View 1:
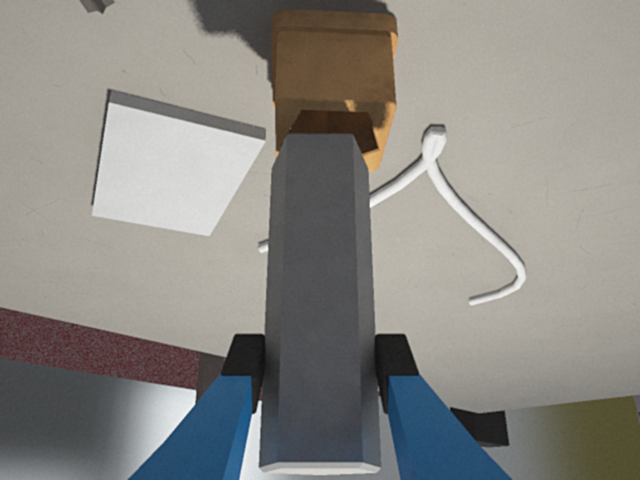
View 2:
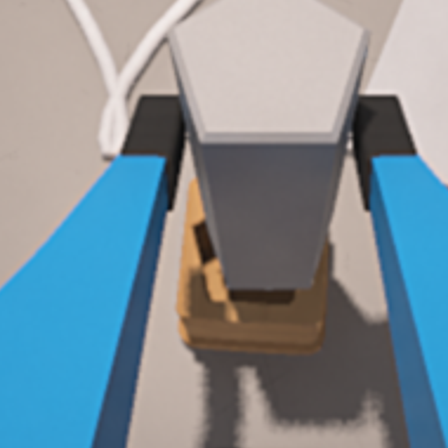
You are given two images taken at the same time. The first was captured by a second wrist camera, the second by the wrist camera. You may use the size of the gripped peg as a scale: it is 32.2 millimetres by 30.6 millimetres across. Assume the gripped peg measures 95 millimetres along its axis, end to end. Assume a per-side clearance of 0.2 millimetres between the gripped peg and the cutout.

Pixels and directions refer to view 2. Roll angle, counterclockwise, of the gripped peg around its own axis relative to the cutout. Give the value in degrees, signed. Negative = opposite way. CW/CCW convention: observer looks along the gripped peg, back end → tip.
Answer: 4
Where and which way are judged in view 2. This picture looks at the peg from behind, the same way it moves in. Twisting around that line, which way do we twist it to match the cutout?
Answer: Clockwise.
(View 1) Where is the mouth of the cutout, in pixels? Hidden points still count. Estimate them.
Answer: [331, 138]
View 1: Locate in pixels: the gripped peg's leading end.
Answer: [319, 156]
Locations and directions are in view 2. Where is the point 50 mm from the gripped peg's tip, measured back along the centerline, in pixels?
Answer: [268, 164]
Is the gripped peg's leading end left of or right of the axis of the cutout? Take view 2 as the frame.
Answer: right
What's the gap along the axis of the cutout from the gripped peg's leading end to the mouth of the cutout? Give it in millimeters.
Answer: 6 mm
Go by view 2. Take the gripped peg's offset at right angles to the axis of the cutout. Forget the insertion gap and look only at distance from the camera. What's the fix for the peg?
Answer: Move it toward the camera.
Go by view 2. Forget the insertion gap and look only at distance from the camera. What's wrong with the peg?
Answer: Too far from the camera.
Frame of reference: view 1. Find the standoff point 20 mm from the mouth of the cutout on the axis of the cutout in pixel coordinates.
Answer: [332, 192]
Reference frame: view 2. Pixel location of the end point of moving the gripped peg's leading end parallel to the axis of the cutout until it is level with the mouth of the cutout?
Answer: [268, 244]
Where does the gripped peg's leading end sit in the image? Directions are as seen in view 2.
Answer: [268, 237]
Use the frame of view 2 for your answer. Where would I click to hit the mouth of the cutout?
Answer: [253, 249]
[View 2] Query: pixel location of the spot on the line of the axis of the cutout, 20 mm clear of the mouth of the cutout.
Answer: [252, 226]
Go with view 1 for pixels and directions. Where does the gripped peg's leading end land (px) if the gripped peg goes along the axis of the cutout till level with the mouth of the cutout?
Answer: [319, 141]
